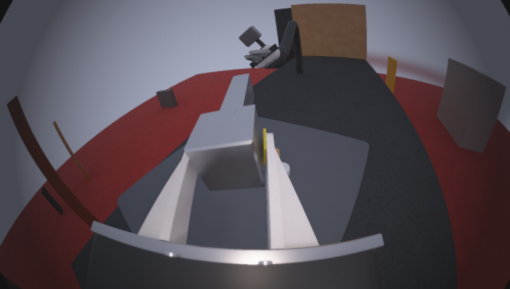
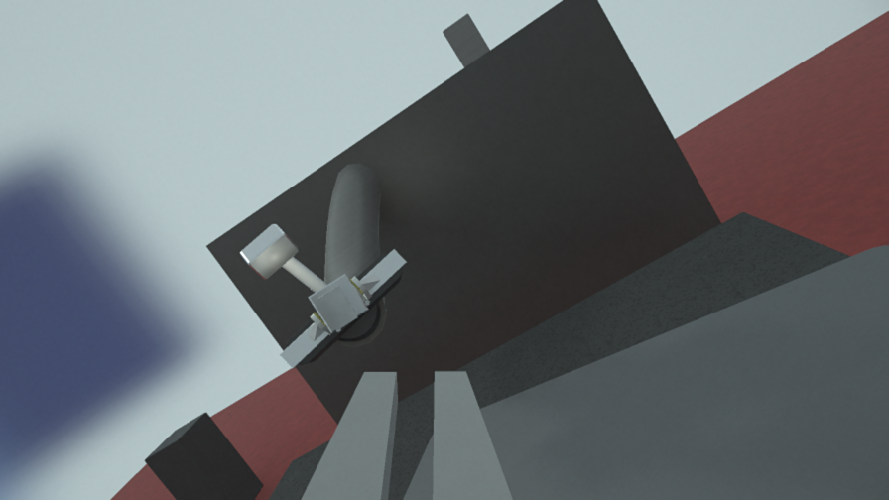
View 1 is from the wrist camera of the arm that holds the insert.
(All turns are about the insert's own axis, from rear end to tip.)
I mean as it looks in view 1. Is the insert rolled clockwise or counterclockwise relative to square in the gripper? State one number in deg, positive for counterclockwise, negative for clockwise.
11
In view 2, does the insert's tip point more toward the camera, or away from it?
toward
